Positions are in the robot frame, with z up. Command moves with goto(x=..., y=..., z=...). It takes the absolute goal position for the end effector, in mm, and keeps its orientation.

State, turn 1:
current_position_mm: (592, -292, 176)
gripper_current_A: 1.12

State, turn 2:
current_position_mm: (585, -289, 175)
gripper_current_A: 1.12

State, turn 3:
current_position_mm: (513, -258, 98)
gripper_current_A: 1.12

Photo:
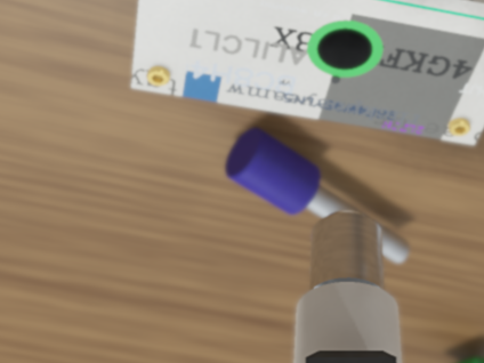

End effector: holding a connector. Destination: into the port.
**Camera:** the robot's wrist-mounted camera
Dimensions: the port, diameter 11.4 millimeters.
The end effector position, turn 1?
(592, -292, 176)
